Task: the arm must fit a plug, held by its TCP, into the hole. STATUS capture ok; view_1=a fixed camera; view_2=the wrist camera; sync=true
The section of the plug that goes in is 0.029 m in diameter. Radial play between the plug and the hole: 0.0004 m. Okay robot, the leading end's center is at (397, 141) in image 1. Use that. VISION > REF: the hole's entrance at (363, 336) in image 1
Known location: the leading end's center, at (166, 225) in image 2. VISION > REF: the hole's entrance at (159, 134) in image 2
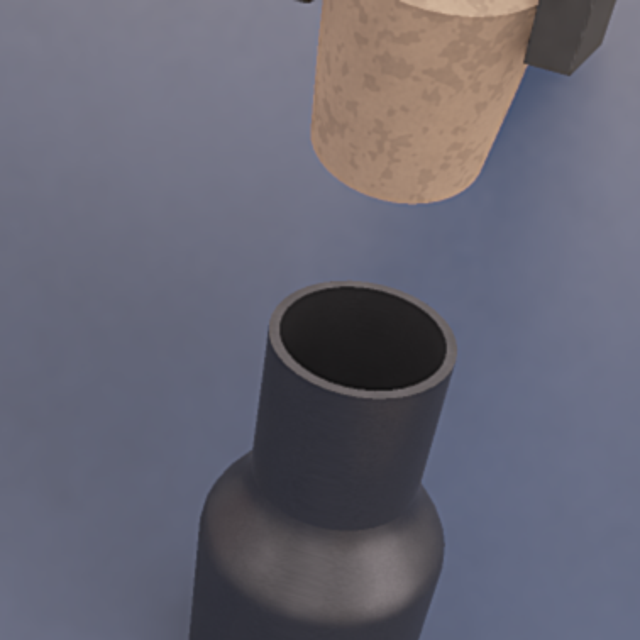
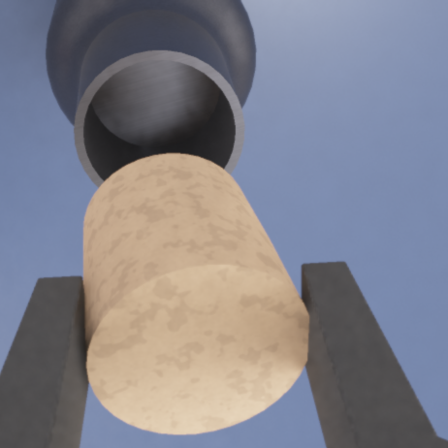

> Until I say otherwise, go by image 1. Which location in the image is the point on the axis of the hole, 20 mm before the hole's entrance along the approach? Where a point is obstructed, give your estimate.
(384, 235)

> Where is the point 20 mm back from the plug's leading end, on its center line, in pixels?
(429, 19)

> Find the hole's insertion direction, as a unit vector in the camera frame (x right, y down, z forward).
[-0.08, 0.64, 0.77]

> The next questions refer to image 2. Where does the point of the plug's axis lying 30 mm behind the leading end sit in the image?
(200, 351)

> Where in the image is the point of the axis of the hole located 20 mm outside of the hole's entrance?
(164, 175)

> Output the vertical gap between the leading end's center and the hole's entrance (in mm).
36.5 mm

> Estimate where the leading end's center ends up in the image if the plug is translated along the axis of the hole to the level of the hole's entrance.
(157, 141)

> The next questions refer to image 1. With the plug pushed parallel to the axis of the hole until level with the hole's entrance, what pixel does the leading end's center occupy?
(357, 339)

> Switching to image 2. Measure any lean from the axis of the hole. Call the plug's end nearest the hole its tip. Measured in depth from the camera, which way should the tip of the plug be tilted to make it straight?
Away from the camera

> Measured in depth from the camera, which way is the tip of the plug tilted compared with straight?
Toward the camera

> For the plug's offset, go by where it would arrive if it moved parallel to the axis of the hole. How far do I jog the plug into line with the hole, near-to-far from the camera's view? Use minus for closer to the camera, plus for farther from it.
-1.4 mm

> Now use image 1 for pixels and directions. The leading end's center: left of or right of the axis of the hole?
Left

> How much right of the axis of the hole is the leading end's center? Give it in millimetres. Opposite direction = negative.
-0.9

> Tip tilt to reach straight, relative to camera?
10° toward the camera.

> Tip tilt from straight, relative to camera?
10° away from the camera.
